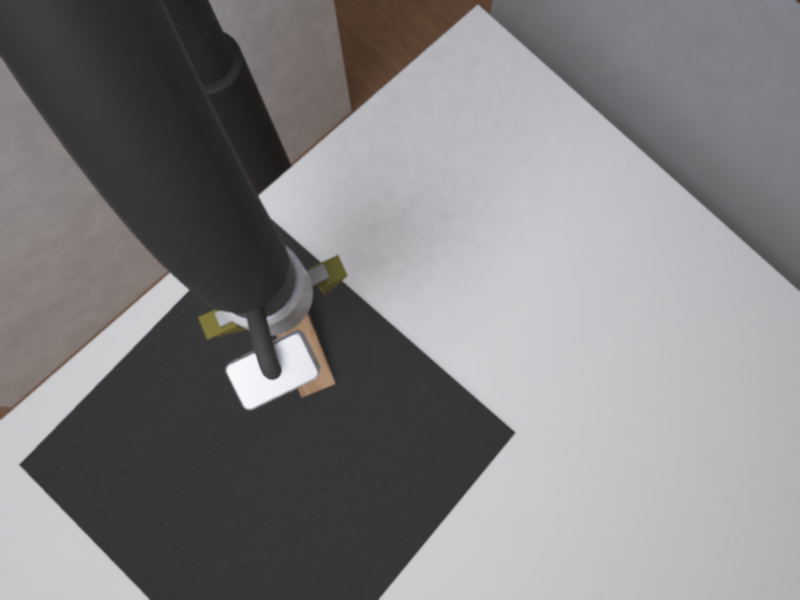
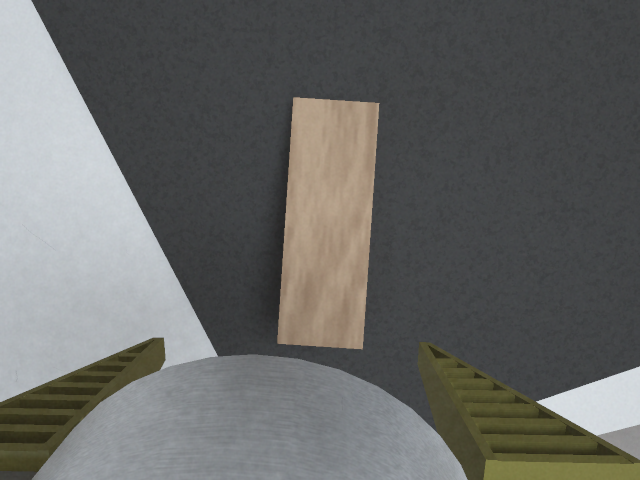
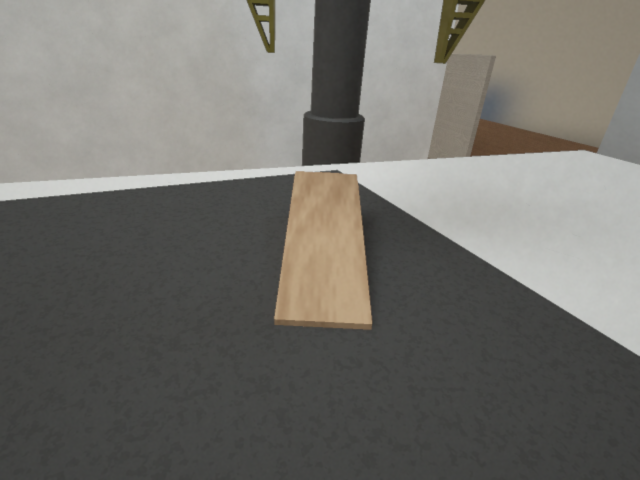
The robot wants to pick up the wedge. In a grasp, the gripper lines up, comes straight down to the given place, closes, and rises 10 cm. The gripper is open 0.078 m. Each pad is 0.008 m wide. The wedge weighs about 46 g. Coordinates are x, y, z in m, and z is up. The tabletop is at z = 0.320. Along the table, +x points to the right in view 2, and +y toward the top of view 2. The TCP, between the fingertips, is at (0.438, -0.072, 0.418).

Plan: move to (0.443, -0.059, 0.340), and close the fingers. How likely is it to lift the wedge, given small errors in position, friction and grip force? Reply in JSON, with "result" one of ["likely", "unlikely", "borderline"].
{"result": "borderline"}

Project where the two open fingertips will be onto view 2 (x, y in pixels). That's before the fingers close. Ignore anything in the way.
(231, 241) and (398, 244)

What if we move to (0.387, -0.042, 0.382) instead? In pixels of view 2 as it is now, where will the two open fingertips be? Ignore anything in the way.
(56, 226) and (267, 229)

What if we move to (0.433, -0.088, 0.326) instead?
(221, 290) and (373, 293)

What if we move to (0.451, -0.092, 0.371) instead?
(240, 336) and (426, 339)

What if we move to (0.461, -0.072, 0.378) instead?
(260, 299) and (459, 303)
